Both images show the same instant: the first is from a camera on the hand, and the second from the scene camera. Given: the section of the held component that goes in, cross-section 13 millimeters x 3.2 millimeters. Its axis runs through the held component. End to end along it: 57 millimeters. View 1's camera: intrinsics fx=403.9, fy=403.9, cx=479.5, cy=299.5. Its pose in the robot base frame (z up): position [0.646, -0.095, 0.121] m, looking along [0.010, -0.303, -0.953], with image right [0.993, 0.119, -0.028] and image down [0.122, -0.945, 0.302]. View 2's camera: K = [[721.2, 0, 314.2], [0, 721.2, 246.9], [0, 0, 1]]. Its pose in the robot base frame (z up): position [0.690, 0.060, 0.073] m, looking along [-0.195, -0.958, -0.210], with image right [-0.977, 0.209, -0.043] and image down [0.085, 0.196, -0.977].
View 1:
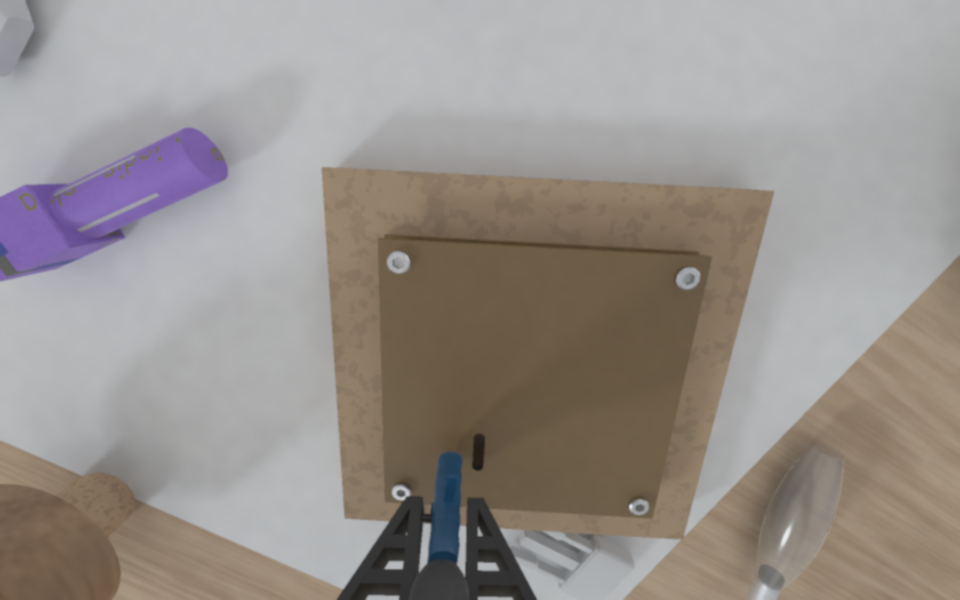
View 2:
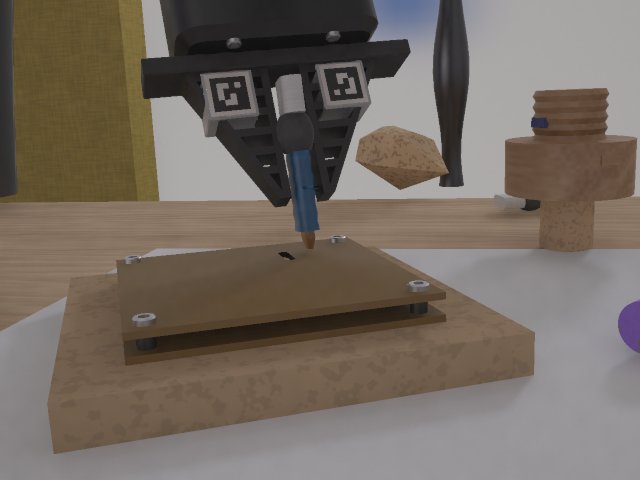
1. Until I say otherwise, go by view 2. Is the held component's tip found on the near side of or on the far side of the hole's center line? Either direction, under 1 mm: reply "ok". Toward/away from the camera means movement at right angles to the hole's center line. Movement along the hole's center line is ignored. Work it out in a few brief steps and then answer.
View 2: tip at (309, 248), hole at (286, 255)
View 1: tip at (449, 457), hole at (478, 452)
Let g be the gap along the axis, d the offset away from view 2's camera, and s the offset to the right in view 2
s ≈ 8.0 mm
In view 2 it looks 2.1 mm out along the axis: 0.98 g + 0.22 d = 2.1
In view 1 it looks 1.7 mm out along the axis: 0.62 g + 0.76 d - 0.2 s = 1.7
Solving: g = 1.4 mm, d = 3.2 mm
Answer: far side
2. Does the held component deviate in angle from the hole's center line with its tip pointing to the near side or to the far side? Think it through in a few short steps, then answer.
If it were straight, the held component would be seen about 78° from end-on
It's seen about 85° from end-on
Its back end leans 85 - 78 = 7° to the far side, so its tip points to the near side
Answer: near side
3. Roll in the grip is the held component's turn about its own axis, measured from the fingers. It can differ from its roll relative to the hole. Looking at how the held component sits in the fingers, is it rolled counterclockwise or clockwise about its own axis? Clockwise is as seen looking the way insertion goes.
clockwise
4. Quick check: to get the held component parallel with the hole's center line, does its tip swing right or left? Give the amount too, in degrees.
5° left
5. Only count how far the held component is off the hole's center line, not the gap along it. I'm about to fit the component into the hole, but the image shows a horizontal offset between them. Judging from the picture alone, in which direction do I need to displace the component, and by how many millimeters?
Left, 8.0 mm.
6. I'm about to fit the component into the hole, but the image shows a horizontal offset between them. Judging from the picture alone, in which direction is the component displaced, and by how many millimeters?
Right, 8.0 mm.
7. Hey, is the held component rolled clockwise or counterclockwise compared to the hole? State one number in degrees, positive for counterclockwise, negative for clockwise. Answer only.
-5
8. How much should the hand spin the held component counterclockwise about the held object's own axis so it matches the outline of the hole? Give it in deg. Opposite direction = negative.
+5
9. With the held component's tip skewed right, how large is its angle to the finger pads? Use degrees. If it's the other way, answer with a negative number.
0
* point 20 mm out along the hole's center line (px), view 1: (476, 505)
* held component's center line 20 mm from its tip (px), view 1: (445, 520)
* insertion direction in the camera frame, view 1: [0.03, -0.30, 0.95]
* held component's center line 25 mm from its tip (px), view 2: (300, 175)
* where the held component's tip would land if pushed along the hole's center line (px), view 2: (309, 252)
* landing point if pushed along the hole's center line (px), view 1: (450, 453)
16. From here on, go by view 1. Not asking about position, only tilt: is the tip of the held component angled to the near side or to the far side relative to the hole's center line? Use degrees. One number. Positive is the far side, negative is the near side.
-8
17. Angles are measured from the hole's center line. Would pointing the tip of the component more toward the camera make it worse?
Yes
